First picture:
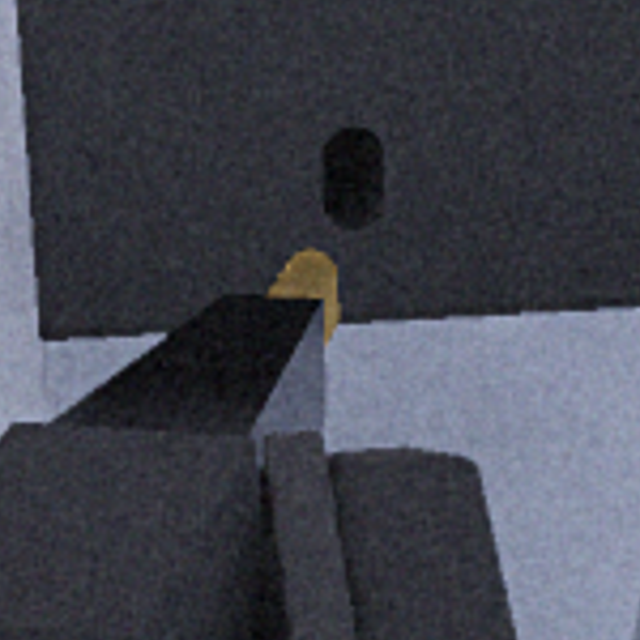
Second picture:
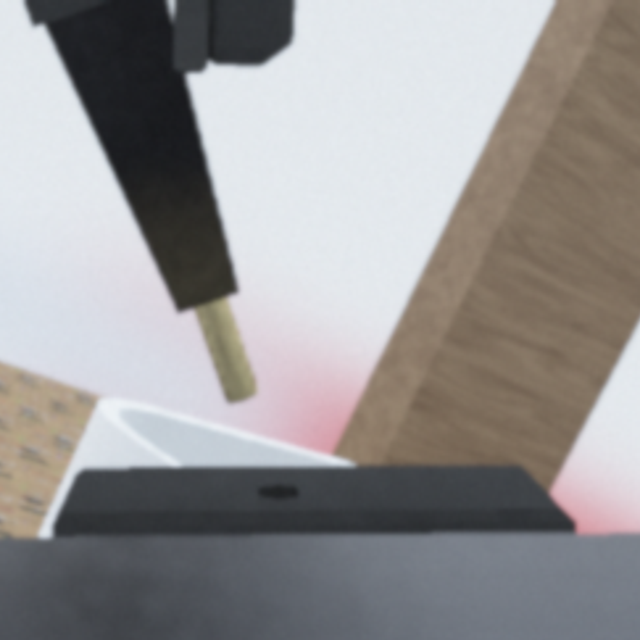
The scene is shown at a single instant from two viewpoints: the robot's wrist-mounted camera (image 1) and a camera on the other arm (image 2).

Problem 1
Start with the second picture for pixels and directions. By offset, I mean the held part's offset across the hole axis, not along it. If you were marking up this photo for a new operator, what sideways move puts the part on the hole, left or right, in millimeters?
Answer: Right, 2.7 mm
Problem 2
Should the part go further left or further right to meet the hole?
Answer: right
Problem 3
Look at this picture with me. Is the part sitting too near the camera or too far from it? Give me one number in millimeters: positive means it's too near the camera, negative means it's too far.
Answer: +3.8 mm
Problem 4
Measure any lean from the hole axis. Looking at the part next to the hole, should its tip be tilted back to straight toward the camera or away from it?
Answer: Its tip should be tilted back toward the camera.
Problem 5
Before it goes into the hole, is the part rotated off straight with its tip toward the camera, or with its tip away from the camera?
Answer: It's rotated with its tip away from the camera.
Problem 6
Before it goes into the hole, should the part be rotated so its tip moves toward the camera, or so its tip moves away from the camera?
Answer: It should be rotated so its tip moves toward the camera.
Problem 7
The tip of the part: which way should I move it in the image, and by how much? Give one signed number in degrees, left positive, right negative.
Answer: 18°
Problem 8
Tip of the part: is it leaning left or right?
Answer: Right.
